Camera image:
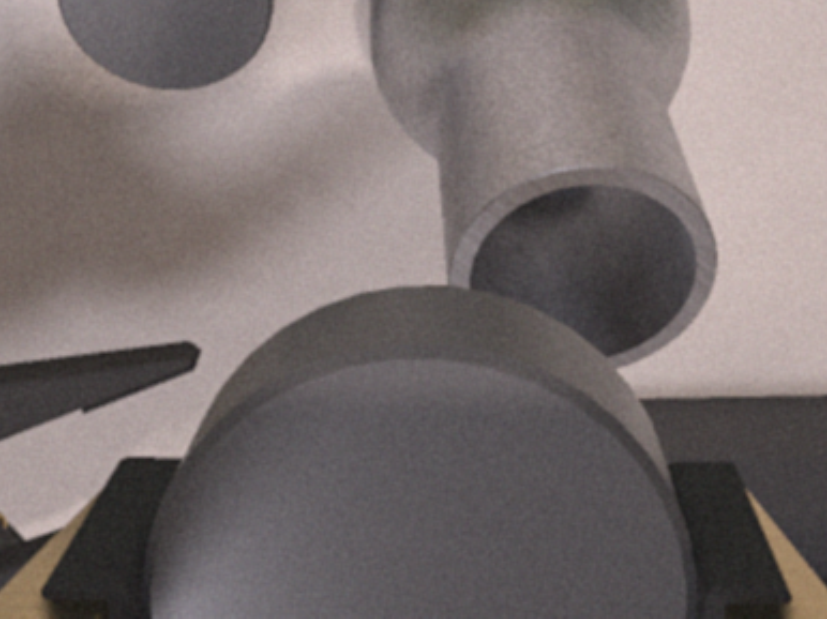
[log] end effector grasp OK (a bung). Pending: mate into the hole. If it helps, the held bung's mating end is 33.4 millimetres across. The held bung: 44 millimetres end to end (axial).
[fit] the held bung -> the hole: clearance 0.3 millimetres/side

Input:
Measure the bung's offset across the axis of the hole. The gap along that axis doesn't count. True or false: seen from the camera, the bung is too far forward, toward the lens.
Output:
True
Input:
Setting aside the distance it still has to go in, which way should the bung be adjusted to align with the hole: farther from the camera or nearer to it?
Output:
Farther
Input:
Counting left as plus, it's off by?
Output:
21.3 mm
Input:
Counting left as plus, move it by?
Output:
-21.3 mm
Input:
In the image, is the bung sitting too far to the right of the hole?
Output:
No
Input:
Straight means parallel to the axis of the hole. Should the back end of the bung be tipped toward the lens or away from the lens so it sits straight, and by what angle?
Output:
Away from the lens, 22°
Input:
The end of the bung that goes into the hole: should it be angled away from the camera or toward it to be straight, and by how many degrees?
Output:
Toward the camera, 22°
